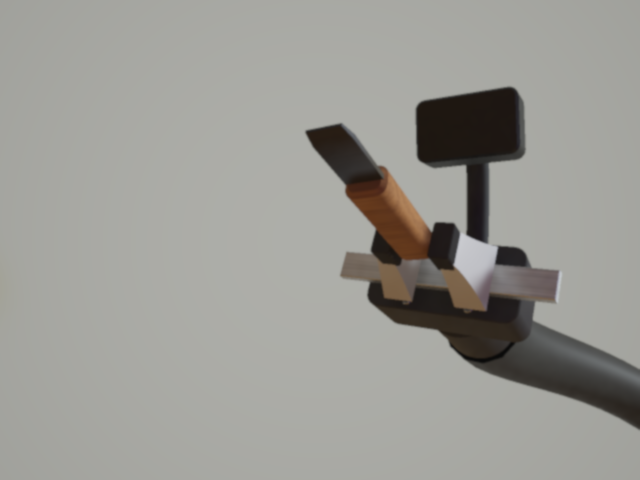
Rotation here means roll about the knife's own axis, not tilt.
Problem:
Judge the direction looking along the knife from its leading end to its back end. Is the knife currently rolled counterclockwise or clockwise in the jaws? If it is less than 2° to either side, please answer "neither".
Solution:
Counterclockwise
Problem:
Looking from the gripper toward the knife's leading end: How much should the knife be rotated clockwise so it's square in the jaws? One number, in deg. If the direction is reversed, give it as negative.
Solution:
-10
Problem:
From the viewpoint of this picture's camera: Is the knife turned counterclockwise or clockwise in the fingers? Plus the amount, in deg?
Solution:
Counterclockwise, 10°
